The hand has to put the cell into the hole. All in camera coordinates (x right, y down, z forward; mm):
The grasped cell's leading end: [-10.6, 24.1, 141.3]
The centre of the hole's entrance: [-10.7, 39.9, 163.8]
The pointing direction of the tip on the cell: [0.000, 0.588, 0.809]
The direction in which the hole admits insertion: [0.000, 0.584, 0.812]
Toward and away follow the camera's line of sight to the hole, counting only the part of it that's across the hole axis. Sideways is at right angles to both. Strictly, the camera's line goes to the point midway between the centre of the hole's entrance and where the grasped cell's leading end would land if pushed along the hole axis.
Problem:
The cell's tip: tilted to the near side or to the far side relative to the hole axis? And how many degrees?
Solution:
0 deg
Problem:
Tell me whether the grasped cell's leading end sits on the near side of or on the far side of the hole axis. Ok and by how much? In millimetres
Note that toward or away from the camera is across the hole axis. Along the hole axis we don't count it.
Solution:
0.3 mm to the near side
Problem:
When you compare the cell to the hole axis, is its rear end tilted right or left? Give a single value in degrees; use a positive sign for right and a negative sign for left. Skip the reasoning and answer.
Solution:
0
